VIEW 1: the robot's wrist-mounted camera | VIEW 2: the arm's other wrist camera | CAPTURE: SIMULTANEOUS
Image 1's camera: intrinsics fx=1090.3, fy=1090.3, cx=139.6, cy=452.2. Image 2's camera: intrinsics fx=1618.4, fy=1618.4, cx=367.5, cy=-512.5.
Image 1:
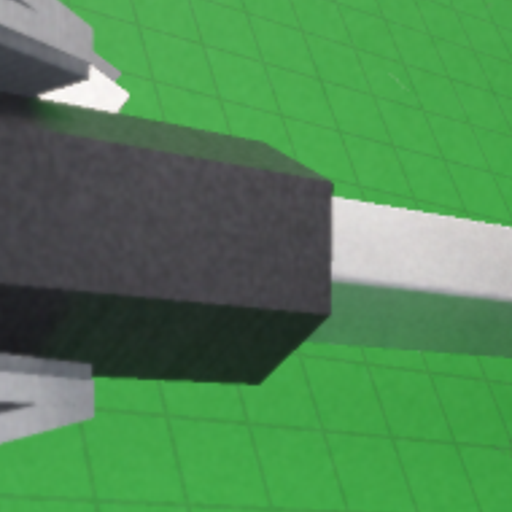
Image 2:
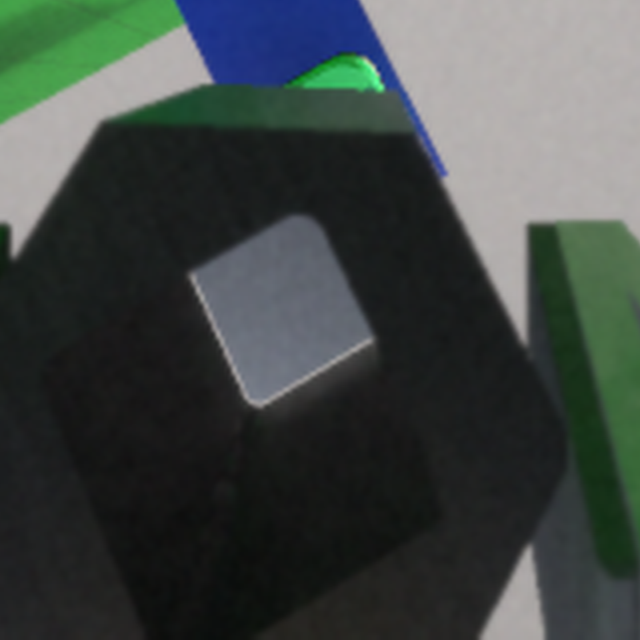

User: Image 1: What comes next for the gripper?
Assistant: It's lined up and straight, so push it straight on.
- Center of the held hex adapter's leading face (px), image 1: (263, 263)
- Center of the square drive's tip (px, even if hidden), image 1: (264, 263)
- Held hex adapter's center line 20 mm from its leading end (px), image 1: (111, 245)
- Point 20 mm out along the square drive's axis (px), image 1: (112, 245)
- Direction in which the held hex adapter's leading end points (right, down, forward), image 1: [0.85, 0.01, 0.52]
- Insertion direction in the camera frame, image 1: [0.85, 0.01, 0.52]
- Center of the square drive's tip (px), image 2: (293, 269)
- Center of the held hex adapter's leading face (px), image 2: (293, 269)
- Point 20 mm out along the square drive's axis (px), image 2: (278, 318)
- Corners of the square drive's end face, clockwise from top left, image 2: (172, 228), (331, 137), (416, 310), (253, 407)
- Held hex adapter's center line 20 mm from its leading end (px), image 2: (278, 318)
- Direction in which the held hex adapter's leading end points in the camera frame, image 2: [0.00, 0.32, 0.95]
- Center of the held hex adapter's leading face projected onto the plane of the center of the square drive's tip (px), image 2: (293, 269)
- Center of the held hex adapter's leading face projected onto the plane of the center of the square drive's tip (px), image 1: (264, 263)
